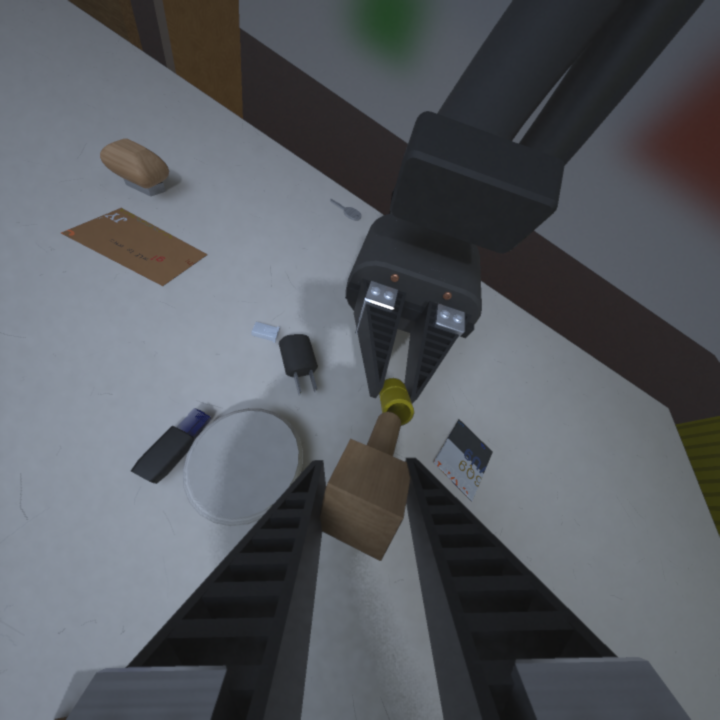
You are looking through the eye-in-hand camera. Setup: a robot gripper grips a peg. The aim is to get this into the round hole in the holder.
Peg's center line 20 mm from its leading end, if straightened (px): (395, 455)
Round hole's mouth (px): (398, 413)
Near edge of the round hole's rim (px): (396, 403)
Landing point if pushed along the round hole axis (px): (387, 415)
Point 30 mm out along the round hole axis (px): (411, 462)
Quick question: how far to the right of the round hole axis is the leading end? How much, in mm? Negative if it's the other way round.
-5.0
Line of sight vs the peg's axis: 38 degrees
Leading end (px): (389, 422)
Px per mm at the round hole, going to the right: 2.2
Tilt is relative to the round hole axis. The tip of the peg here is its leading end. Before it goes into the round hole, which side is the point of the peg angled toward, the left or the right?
It's angled toward the right.
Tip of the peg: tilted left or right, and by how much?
Right by 18°
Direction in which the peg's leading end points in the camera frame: [0.30, -0.37, 0.88]
